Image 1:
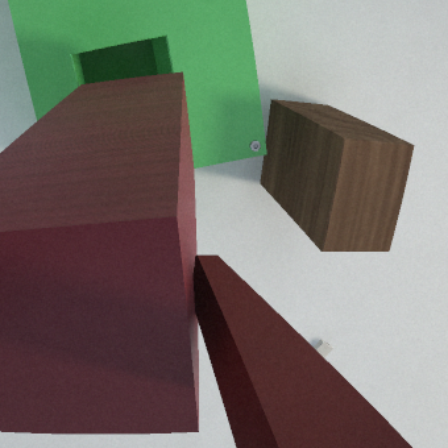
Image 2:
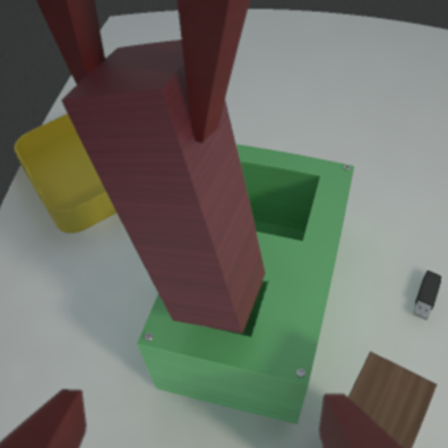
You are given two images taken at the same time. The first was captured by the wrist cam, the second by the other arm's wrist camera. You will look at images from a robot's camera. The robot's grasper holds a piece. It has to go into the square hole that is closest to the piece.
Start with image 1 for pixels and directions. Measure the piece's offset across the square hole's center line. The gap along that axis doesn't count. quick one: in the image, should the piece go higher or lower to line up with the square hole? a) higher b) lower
a

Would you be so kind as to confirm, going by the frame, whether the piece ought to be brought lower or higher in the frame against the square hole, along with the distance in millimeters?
Higher, 12.0 mm

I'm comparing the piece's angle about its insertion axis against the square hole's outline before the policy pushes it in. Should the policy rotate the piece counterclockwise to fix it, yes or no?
Yes.

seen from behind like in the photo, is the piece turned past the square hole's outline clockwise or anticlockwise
clockwise

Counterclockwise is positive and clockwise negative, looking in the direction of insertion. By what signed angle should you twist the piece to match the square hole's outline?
+3°

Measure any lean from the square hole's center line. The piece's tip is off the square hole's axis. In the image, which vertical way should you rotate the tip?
Down

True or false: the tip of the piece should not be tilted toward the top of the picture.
True

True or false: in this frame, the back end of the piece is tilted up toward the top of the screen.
False

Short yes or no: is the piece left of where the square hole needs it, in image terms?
No

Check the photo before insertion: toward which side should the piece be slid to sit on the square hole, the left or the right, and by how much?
The left, 2.8 mm

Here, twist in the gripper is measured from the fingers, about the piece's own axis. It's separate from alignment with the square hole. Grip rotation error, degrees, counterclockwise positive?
+11°

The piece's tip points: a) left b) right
b

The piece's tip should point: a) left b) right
a
